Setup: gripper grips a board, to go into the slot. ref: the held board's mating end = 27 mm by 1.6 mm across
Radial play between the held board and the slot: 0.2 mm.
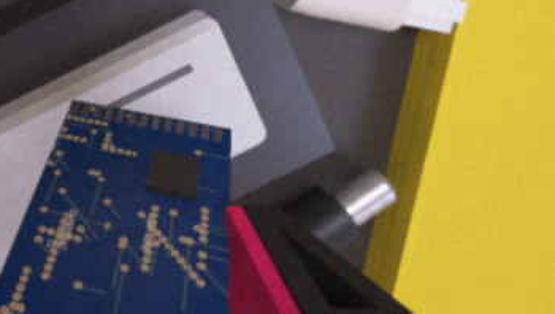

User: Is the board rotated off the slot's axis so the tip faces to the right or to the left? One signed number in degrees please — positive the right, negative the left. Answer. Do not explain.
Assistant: +24.0
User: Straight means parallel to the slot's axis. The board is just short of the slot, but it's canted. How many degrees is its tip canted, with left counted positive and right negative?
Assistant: -24.0°
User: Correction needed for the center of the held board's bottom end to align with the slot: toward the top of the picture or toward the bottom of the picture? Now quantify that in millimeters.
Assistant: 4.2 mm down
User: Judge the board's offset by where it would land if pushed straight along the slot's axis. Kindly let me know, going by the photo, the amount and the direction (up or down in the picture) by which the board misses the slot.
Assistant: Up, 4.2 mm
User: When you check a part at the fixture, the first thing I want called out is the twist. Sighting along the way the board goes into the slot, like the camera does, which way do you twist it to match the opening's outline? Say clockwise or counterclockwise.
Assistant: counterclockwise
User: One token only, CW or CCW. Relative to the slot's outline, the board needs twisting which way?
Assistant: CCW
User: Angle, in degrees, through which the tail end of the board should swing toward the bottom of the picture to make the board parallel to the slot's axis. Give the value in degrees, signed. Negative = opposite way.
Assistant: -12.4
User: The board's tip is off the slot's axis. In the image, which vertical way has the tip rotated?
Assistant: Up
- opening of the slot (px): [132, 97]
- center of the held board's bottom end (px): [148, 116]
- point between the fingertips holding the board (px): [101, 243]
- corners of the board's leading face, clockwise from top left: [72, 98], [231, 127], [230, 135], [72, 106]
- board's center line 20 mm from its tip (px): [129, 202]
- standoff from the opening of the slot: 17.2 mm
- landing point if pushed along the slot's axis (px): [122, 77]
